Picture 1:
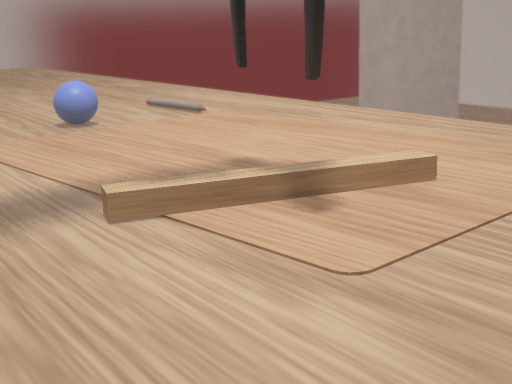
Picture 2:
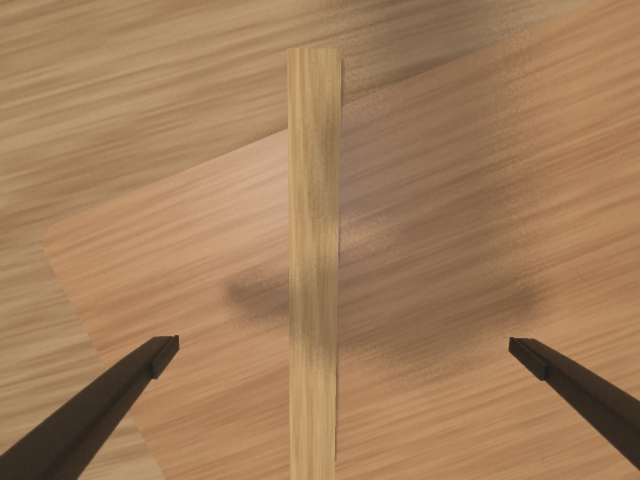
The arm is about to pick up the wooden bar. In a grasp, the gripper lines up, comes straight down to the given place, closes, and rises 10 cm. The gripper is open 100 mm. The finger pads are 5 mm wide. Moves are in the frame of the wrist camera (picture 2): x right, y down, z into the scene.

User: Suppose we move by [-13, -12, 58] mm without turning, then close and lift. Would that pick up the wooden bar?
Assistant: Yes.
